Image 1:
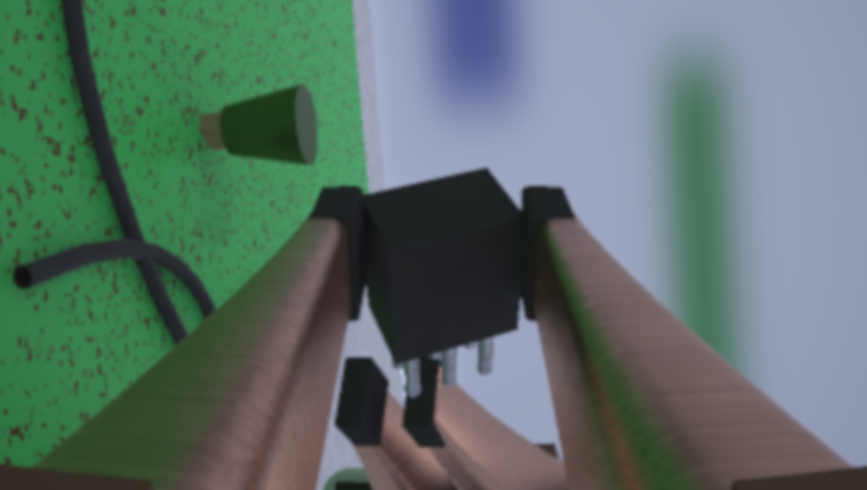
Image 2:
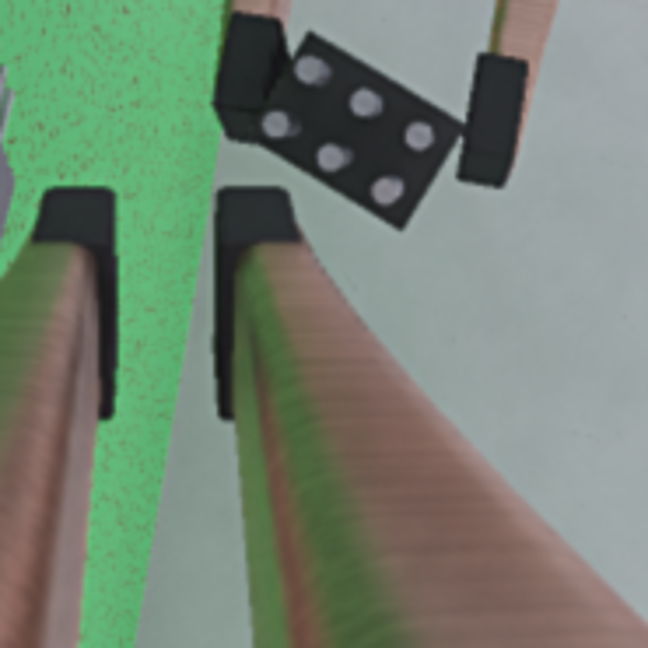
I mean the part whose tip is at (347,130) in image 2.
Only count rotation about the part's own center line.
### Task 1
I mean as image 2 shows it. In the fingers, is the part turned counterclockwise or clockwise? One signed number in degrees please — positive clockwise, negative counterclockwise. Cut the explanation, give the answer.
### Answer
+21

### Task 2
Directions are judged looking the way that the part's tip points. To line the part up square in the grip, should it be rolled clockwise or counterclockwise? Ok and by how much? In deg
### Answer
clockwise, 21°
